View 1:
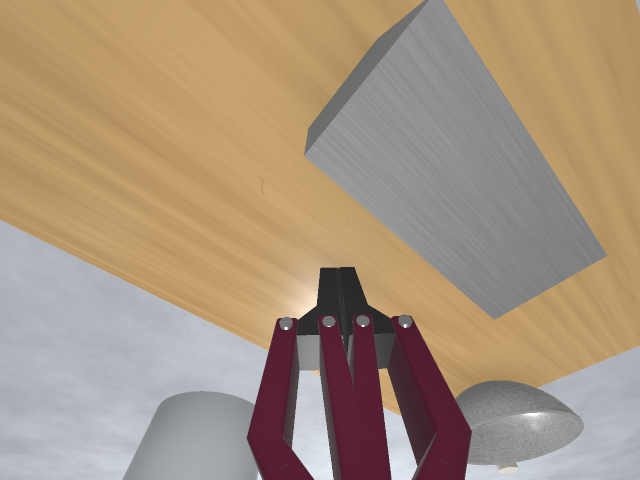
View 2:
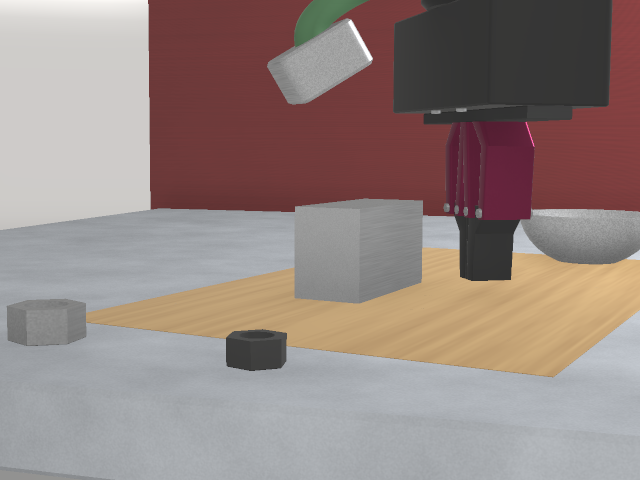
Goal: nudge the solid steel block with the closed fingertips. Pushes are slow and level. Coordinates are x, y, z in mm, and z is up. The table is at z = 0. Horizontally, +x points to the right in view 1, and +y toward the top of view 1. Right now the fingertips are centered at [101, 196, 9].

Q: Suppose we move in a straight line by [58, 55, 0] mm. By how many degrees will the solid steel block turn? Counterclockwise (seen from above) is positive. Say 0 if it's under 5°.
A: 41
